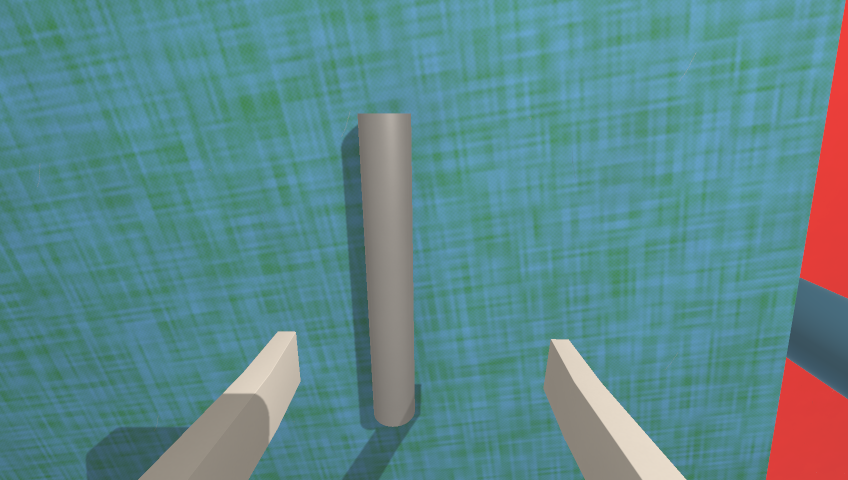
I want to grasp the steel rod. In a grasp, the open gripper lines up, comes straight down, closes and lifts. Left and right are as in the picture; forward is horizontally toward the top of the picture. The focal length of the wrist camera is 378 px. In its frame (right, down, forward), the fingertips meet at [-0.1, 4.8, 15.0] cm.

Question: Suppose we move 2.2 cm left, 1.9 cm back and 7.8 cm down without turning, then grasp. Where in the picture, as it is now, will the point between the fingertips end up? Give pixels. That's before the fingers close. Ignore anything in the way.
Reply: [388, 308]

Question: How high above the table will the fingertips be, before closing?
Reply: 1.0 cm

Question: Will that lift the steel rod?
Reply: Yes.
